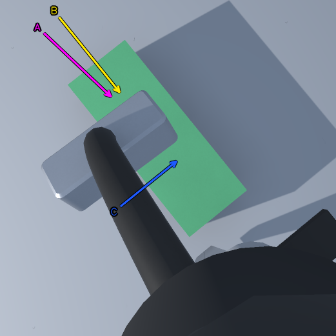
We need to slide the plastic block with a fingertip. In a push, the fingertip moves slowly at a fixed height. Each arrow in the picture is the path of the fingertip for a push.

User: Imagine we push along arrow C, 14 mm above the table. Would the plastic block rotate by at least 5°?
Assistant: Yes
